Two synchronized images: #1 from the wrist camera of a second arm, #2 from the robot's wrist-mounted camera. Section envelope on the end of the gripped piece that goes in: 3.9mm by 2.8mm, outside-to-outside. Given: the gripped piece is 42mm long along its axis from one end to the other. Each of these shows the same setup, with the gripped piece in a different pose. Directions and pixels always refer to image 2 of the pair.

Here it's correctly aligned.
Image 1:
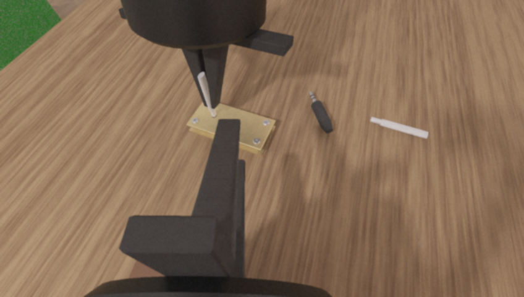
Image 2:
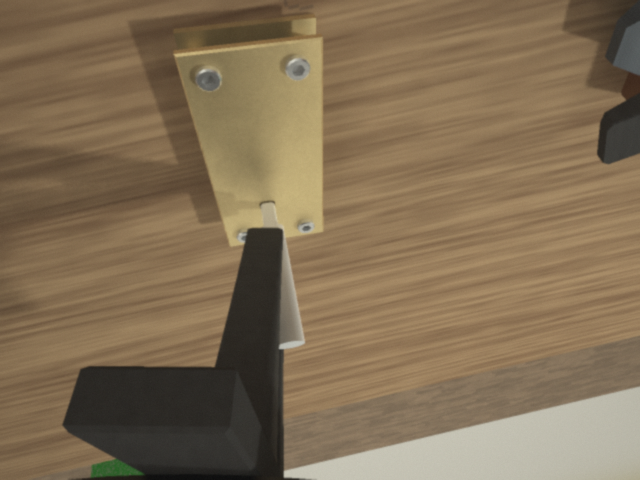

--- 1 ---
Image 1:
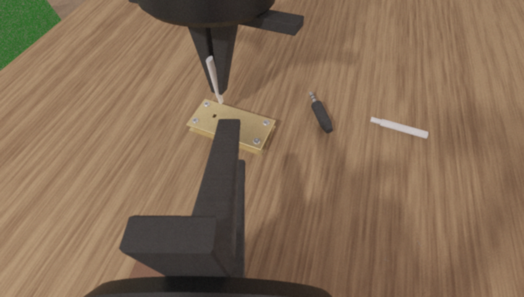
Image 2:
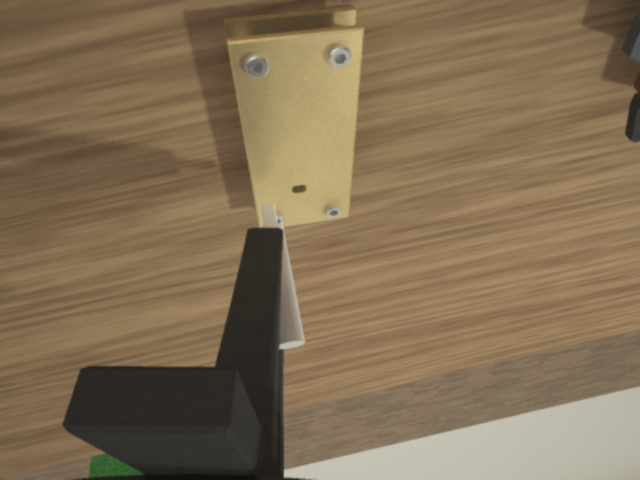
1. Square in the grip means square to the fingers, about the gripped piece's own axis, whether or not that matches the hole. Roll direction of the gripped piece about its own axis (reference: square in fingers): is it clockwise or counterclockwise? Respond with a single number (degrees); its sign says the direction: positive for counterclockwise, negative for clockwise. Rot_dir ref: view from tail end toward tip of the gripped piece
0

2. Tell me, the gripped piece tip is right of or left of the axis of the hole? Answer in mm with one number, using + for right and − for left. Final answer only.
-9.7

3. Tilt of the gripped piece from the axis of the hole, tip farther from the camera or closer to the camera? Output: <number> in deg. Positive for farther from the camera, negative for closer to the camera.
0

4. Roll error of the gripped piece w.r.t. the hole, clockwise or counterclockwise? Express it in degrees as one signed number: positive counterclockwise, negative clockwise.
1

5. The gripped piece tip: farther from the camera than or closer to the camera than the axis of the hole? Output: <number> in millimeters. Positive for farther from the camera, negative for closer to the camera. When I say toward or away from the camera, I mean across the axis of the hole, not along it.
-3.0

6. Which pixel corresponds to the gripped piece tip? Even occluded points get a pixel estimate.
(267, 206)
